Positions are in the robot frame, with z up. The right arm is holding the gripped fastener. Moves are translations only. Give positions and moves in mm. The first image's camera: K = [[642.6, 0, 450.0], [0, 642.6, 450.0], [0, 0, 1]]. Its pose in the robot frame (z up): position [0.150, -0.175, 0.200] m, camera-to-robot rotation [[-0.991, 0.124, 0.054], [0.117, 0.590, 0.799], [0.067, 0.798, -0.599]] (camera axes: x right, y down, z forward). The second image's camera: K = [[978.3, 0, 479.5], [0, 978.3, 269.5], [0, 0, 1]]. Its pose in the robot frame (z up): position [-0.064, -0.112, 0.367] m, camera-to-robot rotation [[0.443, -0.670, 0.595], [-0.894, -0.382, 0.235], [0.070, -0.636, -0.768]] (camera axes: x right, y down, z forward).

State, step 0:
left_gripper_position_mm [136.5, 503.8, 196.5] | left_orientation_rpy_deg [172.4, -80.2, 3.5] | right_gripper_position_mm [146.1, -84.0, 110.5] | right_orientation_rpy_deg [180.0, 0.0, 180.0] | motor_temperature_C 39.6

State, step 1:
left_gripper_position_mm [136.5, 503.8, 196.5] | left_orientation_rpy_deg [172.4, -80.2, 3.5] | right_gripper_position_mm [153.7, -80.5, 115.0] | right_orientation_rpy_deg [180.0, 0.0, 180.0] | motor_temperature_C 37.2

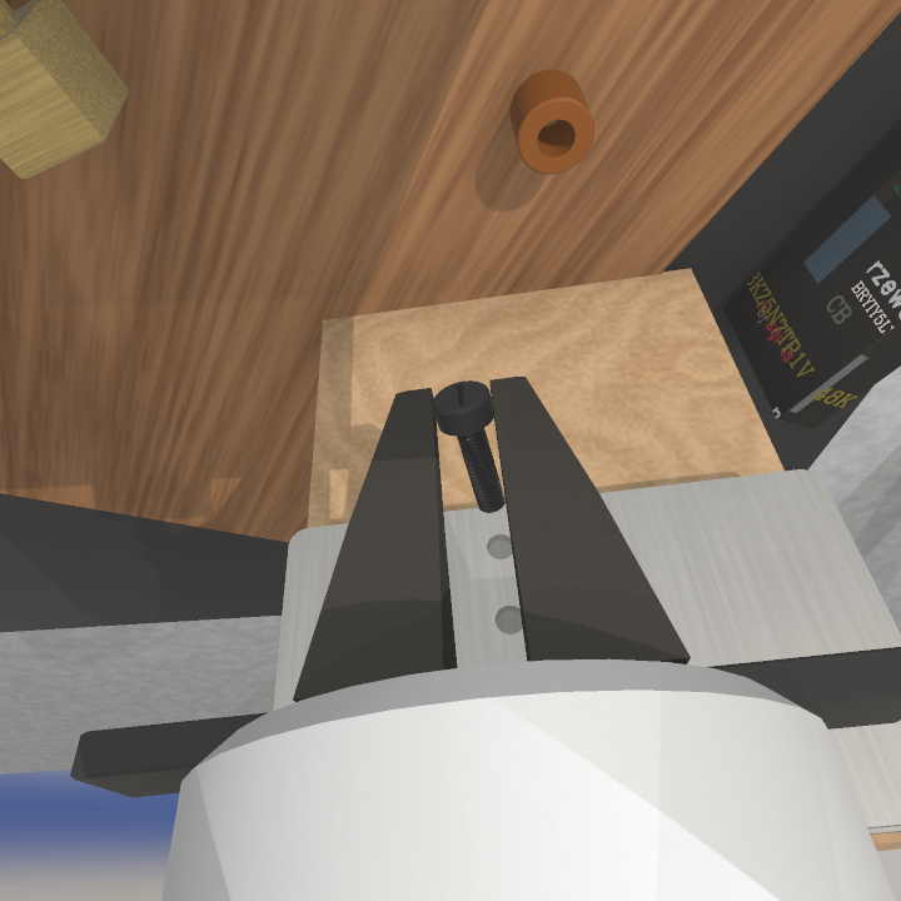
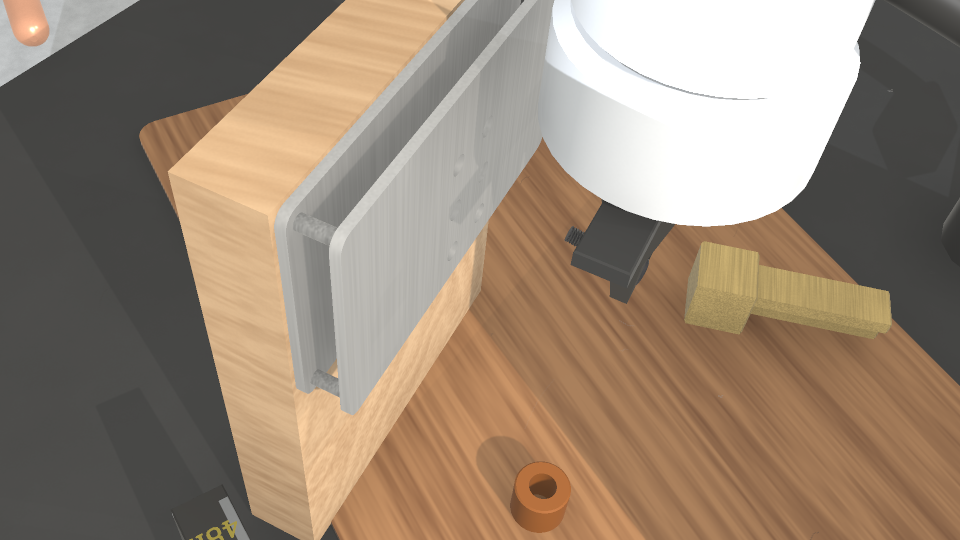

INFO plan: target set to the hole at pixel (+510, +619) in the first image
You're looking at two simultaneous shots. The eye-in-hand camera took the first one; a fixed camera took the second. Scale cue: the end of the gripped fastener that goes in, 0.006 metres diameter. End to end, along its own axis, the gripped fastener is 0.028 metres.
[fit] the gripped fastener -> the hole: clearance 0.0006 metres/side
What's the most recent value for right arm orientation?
[180.0, 0.0, 180.0]

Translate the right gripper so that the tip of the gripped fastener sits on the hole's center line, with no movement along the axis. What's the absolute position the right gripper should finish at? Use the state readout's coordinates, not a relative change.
[152.8, -80.5, 128.1]

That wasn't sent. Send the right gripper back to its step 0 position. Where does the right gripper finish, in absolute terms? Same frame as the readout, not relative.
[146.1, -84.0, 110.5]
